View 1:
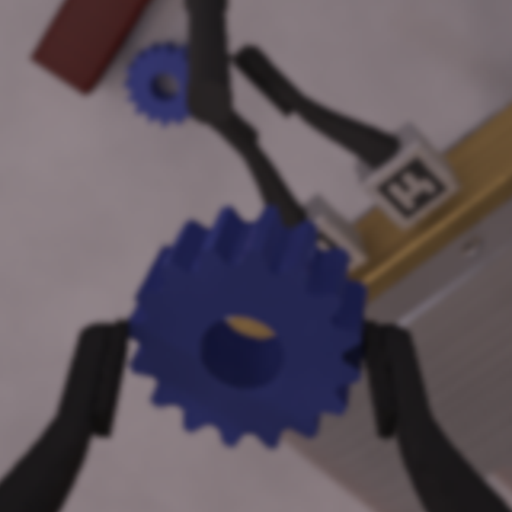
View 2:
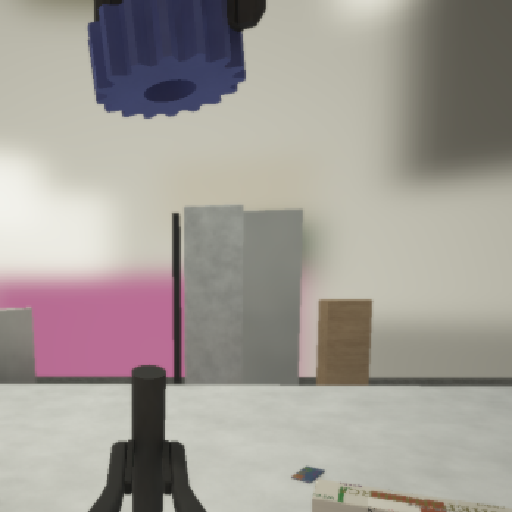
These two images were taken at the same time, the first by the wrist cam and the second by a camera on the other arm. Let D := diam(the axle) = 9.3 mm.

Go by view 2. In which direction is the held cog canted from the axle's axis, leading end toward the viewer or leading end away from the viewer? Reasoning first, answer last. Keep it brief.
Leading end at [170, 91]
10 mm back along its center line: [164, 37]
If it were straight, that would be at [171, 32]
The difference has a component of 3.0 px away from the viewer
At about 1.51 px/mm, that's 3.0 / 1.51 = 2.0 mm
Its back end leans asin(2.0 / 10) = 12° that way, so its leading end points toward the viewer
Final answer: Toward
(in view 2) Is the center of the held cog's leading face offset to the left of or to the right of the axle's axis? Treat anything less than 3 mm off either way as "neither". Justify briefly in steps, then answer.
Leading end at [170, 91], axle at [148, 371]
Gap along the axis ≈ 64.5 mm
Pushed straight on, it lands at [163, 378]
Its miss has a component of 15.0 px to the right
Scale that way ≈ 3.83 px/mm
Offset = 15.0 / 3.83 = 3.9 mm
Final answer: Right
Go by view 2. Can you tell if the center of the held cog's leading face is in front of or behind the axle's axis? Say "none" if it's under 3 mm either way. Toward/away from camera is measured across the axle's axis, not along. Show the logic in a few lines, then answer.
View 2: leading end at [170, 91], axle at [148, 371]
View 1: leading end at [257, 303], axle at [209, 103]
Let g be the gap along the axis, d the offset away from view 2's camera, and s the offset to the right in view 2
s ≈ 3.9 mm
In view 2 it looks 57.1 mm out along the axis: 0.91 g + 0.41 d - 0.01 s = 57.1
In view 1 it looks 27.3 mm out along the axis: 0.42 g - 0.69 d - 0.59 s = 27.3
Solving: g = 64.4 mm, d = -3.7 mm
Final answer: In front
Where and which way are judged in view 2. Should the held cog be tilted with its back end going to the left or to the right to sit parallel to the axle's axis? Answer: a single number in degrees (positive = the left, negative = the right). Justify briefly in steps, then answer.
Leading end at [170, 91]
10 mm back along its center line: [164, 37]
If it were straight, that would be at [171, 32]
The difference has a component of 6.9 px to the left
At about 5.07 px/mm, that's 6.9 / 5.07 = 1.4 mm
Its back end leans asin(1.4 / 10) = 8° that way, so its leading end points to the right
Final answer: -8
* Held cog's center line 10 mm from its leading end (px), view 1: [243, 346]
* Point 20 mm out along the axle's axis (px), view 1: [211, 151]
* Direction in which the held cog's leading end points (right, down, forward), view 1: [0.15, -0.41, 0.90]
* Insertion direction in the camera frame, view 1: [-0.08, -0.47, 0.88]
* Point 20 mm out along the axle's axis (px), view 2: [149, 298]
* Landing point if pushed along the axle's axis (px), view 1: [238, 105]
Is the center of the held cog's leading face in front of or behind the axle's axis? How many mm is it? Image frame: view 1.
0.7 mm behind
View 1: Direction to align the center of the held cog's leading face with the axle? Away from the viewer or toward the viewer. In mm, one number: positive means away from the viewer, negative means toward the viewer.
-0.7
